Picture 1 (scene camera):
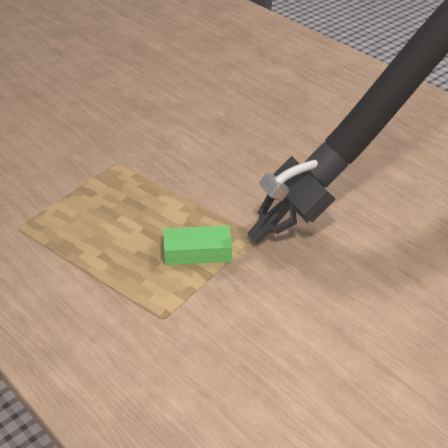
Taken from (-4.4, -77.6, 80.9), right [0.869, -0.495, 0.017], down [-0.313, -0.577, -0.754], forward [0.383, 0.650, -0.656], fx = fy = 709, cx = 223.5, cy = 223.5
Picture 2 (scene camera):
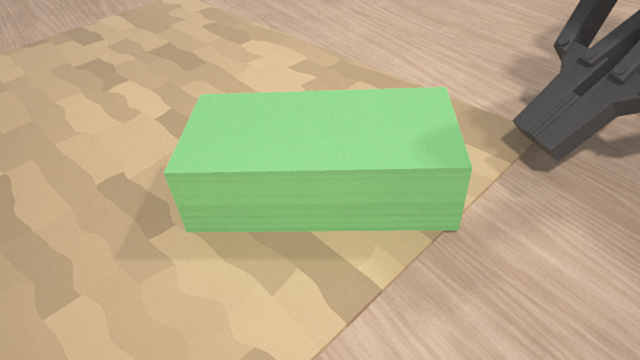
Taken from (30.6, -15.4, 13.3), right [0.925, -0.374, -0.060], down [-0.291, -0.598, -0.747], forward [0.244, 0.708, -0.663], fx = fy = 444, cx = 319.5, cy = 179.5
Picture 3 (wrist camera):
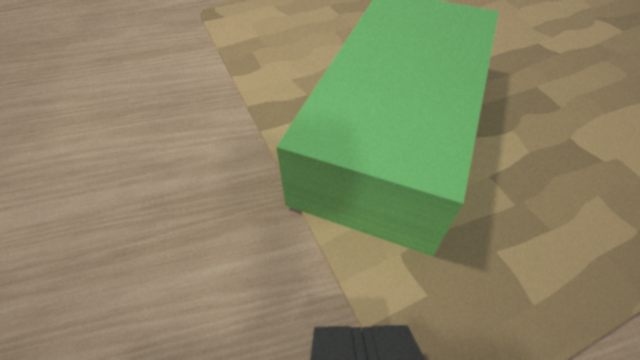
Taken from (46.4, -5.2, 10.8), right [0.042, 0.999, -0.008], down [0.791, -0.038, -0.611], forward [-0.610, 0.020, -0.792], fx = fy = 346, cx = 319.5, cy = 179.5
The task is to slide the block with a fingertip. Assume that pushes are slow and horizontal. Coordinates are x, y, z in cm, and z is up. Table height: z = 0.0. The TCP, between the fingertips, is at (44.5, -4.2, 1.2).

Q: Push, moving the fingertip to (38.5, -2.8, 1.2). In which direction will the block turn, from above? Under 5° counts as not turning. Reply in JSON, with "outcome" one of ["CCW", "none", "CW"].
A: {"outcome": "none"}

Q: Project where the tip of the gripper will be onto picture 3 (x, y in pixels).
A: (380, 164)
